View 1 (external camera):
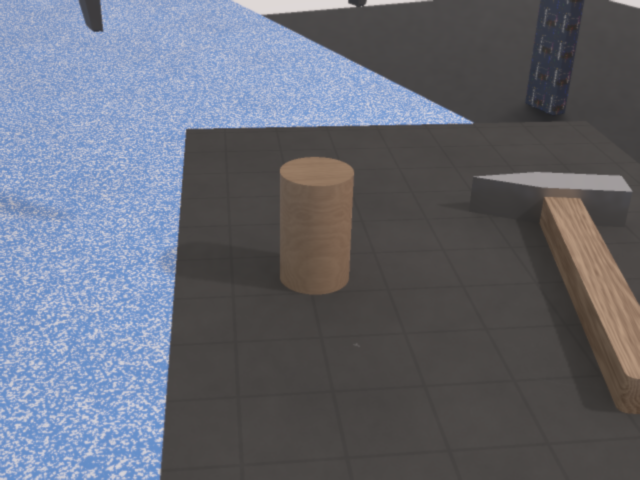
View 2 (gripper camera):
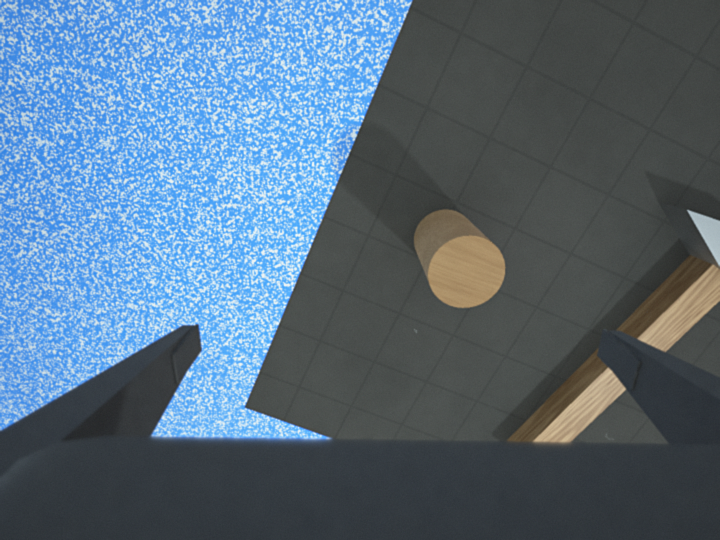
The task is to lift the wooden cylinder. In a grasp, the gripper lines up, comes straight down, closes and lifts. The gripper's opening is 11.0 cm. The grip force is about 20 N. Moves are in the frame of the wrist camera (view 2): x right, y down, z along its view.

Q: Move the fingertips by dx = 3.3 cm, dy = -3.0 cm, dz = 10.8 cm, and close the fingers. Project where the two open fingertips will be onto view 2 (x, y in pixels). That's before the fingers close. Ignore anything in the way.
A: [339, 249] and [545, 251]

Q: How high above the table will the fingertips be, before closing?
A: 1.6 cm

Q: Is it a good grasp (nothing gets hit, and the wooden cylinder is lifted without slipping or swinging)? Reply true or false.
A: true
